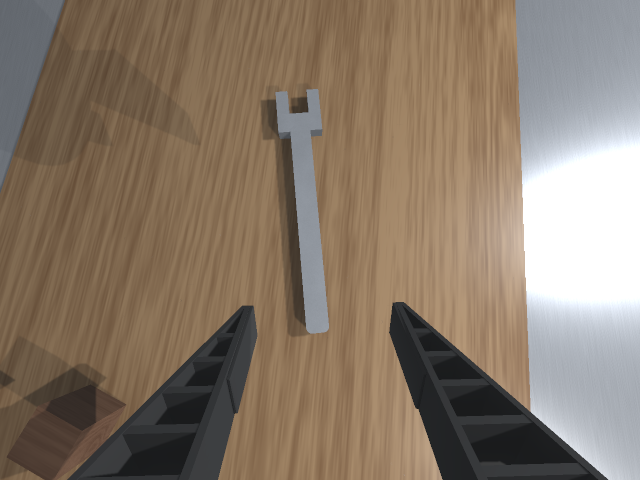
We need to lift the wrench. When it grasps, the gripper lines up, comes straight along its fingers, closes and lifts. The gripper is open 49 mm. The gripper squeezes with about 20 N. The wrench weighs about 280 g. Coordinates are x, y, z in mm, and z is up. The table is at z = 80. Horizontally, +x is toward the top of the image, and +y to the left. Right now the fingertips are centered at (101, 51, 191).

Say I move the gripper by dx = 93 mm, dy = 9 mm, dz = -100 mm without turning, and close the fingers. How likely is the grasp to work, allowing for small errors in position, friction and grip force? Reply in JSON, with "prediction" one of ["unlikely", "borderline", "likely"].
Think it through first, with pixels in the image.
Open fingertips: (277, 183) and (340, 182)
Their height above the table: 12 mm
Way in: clear.
The fingers overlap it by 2 mm from their tips.
Width at the pads: 16 mm
Once gripped, the pads press on it about 5° from head-on.
Weight: about 280 g
Center of mass: (305, 192)
The pads can hold that.
Answer: {"prediction": "likely"}

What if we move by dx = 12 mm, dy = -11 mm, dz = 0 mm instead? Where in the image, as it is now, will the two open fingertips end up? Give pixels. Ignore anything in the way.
(287, 285) and (418, 282)

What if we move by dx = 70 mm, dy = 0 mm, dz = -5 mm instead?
(265, 149) and (380, 147)
